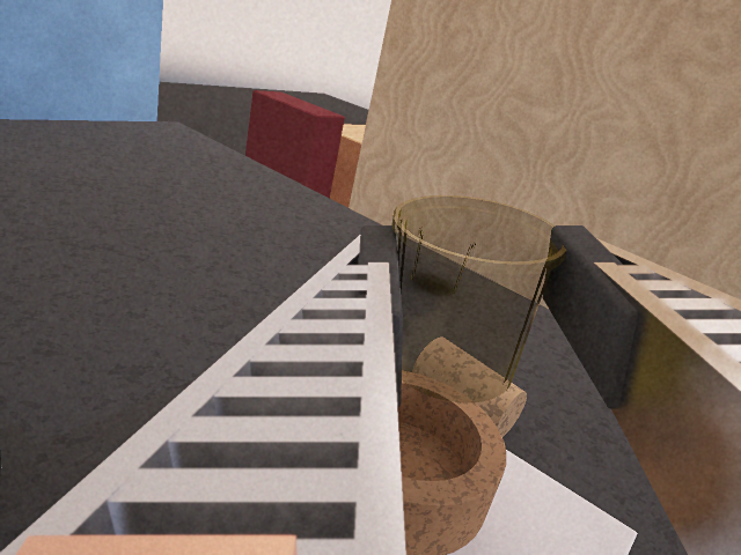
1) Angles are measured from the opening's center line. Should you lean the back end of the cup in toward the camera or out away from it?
away
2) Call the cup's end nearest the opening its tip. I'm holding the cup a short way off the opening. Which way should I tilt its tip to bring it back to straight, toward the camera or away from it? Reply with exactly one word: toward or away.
toward
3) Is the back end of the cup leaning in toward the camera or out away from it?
toward
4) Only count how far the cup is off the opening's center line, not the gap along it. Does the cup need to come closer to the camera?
No.
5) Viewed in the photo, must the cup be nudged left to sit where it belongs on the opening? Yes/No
Yes
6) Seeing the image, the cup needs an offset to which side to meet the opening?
The left
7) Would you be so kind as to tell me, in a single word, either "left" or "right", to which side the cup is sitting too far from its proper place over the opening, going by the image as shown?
right
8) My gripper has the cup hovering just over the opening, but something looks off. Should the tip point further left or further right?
Further left.
